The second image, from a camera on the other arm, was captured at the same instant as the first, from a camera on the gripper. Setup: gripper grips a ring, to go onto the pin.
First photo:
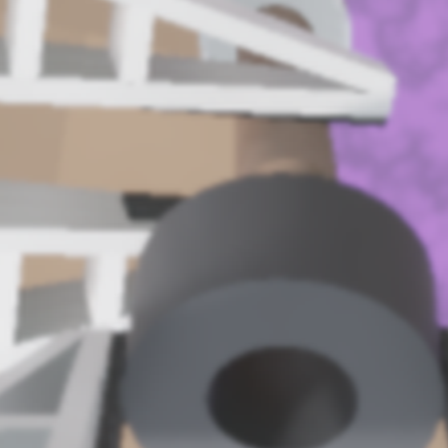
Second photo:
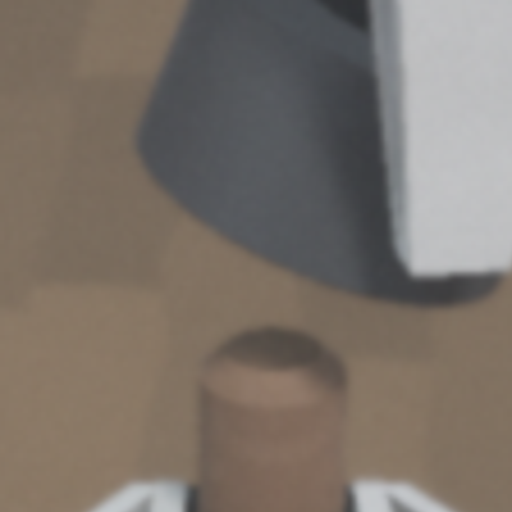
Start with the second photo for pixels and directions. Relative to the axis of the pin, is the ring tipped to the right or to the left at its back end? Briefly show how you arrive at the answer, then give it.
Leading end at (317,205)
10 mm back along its center line: (386,50)
If it were straight, that would be at (321,39)
The difference has a component of 65.5 px to the right
At about 18.22 px/mm, that's 65.5 / 18.22 = 3.6 mm
Its back end leans asin(3.6 / 10) = 21° that way, so its leading end points to the left
Answer: right

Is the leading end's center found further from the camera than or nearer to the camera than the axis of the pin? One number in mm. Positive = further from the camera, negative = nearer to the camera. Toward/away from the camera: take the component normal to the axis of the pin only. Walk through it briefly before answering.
The second photo: leading end at (317,205), pin at (273,348)
The first photo: leading end at (284,288), pin at (289,217)
Let g be the gap along the axis, d the offset away from the second photo's camera, and s the offset to the right in the second photo
s ≈ 2.5 mm
In the second photo it looks 8.2 mm out along the axis: 0.89 g + 0.46 d - 0.01 s = 8.2
In the first photo it looks -0.8 mm across the axis (right is positive): 0.97 d - 0.23 s = -0.8
Solving: g = 9.4 mm, d = -0.2 mm
Answer: -0.2

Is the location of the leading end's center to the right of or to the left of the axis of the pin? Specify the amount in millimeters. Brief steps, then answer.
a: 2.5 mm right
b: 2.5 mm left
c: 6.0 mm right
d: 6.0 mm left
Leading end at (317,205), pin at (273,348)
Gap along the axis ≈ 9.4 mm
Pushed straight on, it lands at (315,350)
Its miss has a component of 42.1 px to the right
Scale that way ≈ 17.01 px/mm
Offset = 42.1 / 17.01 = 2.5 mm
Answer: a
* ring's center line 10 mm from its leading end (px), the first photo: (282,382)
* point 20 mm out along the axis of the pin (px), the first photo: (296,309)
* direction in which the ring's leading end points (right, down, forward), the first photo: [0.03, -0.61, 0.79]
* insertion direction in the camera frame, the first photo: [0.00, -0.29, 0.96]
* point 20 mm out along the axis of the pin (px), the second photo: (276,27)
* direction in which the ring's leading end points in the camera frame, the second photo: [-0.36, 0.85, 0.39]
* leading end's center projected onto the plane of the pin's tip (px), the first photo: (281,246)

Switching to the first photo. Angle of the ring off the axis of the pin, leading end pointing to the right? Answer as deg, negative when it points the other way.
3

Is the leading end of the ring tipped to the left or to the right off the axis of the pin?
right
